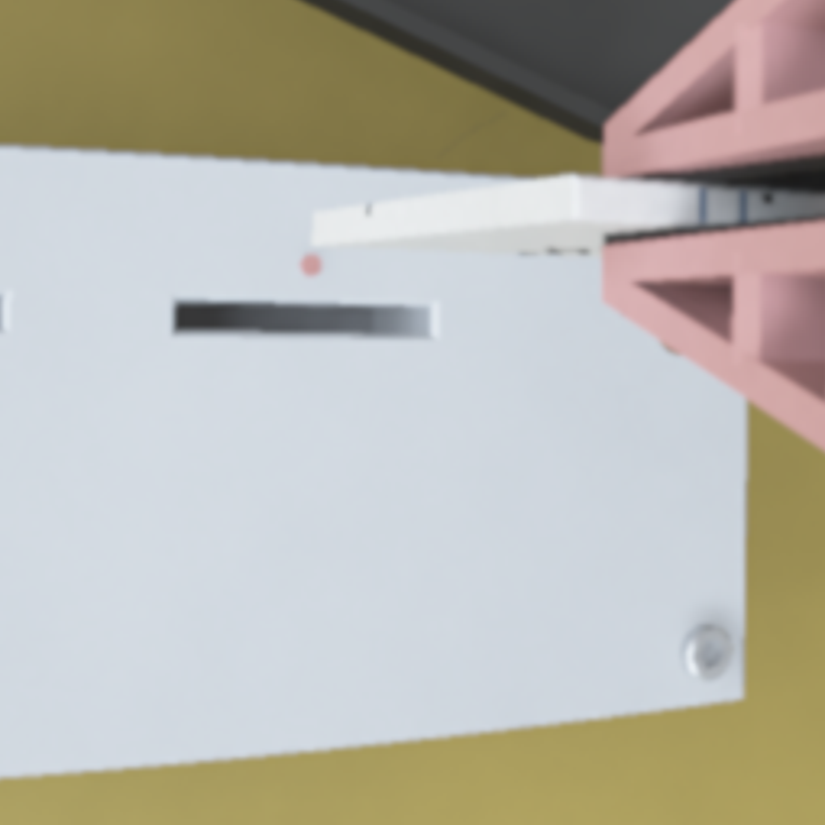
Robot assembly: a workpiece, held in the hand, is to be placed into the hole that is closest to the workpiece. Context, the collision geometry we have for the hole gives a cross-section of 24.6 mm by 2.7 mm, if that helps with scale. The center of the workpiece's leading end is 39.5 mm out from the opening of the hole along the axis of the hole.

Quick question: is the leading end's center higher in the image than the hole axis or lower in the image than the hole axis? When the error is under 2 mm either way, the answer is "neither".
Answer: higher

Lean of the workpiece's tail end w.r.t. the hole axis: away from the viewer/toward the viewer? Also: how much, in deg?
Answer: toward, 1 deg

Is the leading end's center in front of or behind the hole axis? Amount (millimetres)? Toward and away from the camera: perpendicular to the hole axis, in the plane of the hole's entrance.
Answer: in front, 4.4 mm

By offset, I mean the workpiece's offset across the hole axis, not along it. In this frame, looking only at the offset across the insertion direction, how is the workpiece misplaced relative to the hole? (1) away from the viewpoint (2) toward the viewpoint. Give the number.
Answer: 2

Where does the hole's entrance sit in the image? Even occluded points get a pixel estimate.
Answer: (309, 317)

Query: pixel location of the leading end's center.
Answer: (478, 237)

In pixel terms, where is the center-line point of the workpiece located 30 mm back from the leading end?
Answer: (752, 212)

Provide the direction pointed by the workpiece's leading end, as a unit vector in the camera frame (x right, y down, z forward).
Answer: [-0.57, 0.00, 0.82]

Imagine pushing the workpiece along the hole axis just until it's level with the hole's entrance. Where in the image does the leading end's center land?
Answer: (259, 261)

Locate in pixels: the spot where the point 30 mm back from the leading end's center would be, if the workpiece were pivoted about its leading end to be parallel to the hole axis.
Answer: (756, 207)
